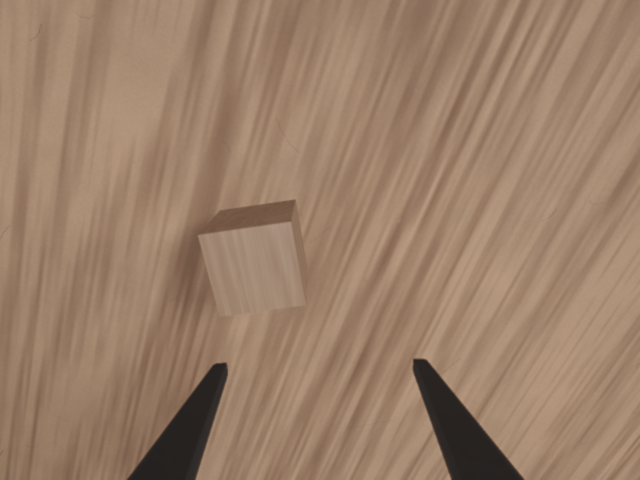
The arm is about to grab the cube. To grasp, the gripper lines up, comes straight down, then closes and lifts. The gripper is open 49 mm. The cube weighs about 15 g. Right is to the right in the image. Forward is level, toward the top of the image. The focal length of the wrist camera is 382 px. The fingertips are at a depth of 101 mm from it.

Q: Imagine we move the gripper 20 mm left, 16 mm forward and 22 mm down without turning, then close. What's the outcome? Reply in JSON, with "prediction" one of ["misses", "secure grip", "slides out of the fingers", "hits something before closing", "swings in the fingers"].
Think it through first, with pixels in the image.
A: Open fingertips: [174, 276] and [335, 273]
Their height above the table: 34 mm
Way in: clear.
Between the pads: nothing. They close 5 mm short of it.
Answer: {"prediction": "misses"}

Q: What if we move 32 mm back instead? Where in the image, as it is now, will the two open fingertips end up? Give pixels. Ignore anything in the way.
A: [236, 457] and [404, 453]
